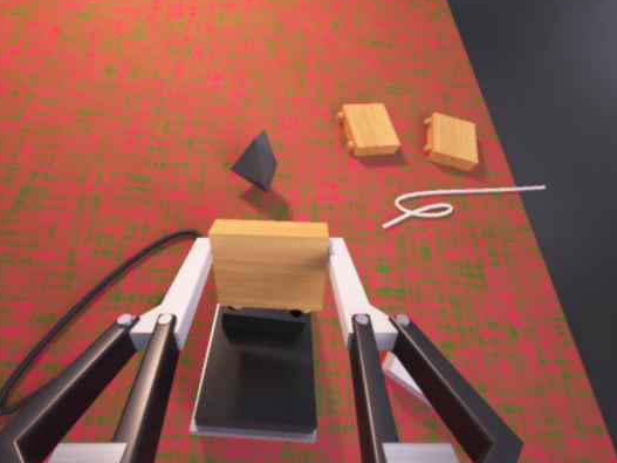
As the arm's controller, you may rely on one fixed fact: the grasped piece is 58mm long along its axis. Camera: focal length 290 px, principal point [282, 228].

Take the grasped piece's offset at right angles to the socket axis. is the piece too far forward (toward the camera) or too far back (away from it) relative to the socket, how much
too far forward, 8.3 mm

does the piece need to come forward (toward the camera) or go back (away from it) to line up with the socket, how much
back, 8.3 mm

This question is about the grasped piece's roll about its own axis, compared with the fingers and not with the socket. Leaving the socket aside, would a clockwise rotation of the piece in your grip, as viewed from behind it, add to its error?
Yes

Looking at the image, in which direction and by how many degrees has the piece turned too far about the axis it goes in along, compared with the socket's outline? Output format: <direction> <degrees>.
clockwise 3

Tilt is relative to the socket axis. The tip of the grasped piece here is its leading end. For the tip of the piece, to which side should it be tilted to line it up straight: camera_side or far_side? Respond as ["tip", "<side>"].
["tip", "far_side"]

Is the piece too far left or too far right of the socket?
right

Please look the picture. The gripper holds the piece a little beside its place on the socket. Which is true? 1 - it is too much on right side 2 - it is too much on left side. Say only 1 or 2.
1

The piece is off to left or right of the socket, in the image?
Right

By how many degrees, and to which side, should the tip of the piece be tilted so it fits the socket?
10° to the left

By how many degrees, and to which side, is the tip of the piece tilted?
10° to the right

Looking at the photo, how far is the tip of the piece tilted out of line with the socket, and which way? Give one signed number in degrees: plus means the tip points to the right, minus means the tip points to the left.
10°
